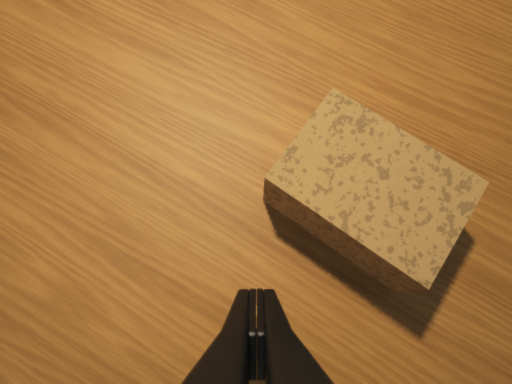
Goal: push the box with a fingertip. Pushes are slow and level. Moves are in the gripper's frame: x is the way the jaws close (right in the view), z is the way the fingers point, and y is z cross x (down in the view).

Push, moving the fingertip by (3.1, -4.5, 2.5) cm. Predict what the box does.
It slides, and turns clockwise by about 40° (seen from above).

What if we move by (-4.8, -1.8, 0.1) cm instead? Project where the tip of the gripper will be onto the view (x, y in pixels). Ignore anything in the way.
(111, 260)
